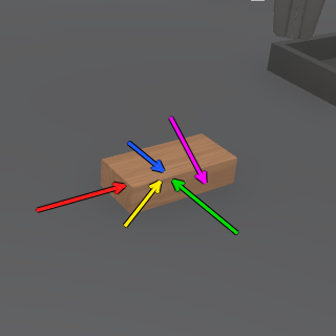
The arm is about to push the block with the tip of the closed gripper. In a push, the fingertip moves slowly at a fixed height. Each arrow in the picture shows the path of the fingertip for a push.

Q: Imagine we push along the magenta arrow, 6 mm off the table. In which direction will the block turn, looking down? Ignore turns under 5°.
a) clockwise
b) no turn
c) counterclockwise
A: a
